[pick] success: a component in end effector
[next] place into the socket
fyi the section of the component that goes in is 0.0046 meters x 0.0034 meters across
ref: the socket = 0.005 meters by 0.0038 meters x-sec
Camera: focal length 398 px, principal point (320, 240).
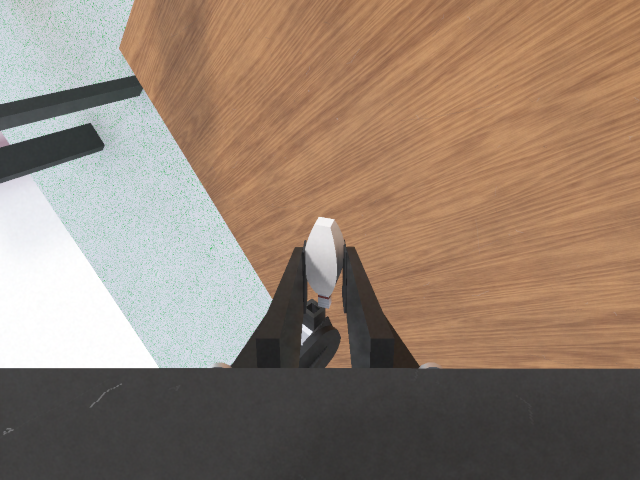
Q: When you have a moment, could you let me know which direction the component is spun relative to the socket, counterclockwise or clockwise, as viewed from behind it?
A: Counterclockwise
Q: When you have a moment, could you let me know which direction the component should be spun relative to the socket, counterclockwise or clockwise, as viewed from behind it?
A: Clockwise
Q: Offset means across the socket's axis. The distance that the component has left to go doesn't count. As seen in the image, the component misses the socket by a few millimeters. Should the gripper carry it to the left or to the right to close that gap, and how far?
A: To the left, 5 mm
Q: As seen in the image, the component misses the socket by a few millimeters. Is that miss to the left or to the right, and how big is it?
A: To the right, 5 mm
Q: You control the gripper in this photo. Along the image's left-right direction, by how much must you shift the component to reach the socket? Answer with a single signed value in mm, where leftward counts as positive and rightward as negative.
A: +5 mm
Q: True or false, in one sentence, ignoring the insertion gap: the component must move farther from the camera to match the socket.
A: True, it must move farther from the camera.
